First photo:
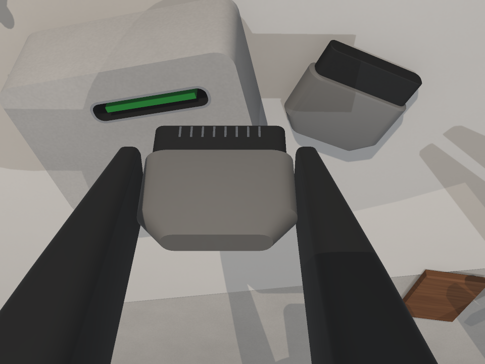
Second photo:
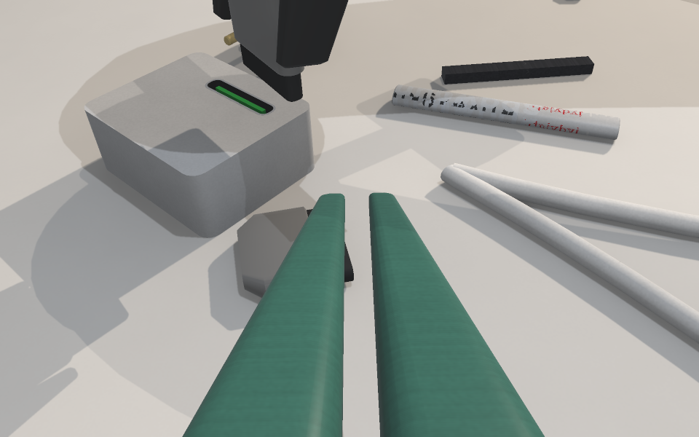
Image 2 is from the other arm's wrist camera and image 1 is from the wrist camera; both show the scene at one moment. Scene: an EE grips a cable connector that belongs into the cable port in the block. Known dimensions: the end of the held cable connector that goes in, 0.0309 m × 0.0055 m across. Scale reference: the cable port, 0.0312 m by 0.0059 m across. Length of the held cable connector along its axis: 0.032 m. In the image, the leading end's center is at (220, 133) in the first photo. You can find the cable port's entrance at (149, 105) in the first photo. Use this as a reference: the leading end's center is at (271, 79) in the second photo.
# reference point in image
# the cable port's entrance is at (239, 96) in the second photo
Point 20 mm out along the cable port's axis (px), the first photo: (138, 159)
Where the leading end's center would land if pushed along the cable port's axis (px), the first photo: (223, 95)
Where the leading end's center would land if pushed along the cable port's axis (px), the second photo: (276, 117)
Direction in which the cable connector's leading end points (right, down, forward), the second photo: [0.03, 0.72, 0.69]
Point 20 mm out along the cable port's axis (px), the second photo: (230, 43)

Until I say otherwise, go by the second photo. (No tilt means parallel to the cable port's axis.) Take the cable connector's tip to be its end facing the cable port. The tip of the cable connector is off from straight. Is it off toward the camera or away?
away

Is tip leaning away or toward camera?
away
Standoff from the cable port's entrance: 14.2 mm

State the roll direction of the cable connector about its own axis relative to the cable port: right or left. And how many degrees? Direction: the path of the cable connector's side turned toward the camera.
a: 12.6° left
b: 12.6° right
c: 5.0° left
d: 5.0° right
a

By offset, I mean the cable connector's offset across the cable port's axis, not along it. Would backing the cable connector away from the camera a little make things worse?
No
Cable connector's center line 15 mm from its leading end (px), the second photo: (266, 36)

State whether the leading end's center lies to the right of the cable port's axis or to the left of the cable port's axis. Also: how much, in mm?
11.4 mm right

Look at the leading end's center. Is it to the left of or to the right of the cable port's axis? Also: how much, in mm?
11.4 mm right
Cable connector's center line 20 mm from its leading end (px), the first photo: (218, 198)
